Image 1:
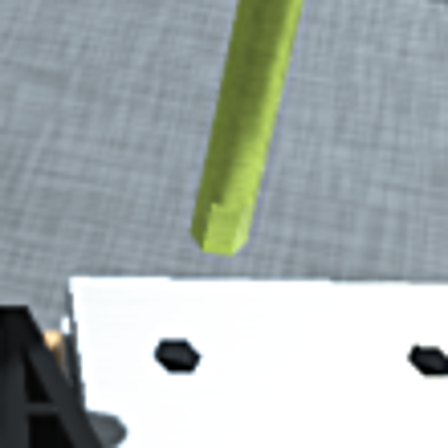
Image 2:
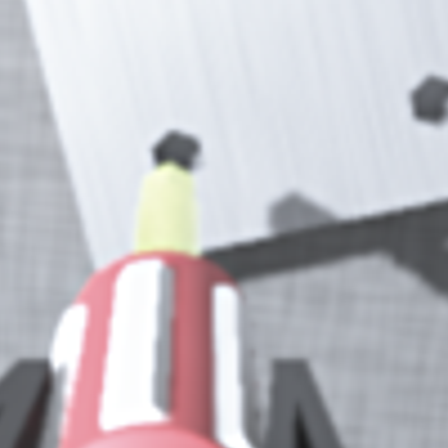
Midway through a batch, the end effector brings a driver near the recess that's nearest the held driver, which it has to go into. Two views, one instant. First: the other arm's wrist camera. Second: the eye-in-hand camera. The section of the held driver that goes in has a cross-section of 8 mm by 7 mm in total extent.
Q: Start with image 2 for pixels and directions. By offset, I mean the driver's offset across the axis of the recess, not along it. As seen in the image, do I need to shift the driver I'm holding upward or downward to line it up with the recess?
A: downward
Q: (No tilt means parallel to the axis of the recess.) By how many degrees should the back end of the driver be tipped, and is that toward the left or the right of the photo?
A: 2°, toward the left.
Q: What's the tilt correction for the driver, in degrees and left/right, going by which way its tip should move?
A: 2° right
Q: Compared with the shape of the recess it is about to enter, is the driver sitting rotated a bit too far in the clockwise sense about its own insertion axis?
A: Yes
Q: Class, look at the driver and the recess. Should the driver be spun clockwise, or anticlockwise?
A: anticlockwise
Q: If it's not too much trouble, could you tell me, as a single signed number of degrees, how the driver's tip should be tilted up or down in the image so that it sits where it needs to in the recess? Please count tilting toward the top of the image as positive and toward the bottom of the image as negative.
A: -2°
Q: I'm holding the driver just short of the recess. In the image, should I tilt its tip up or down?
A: Down
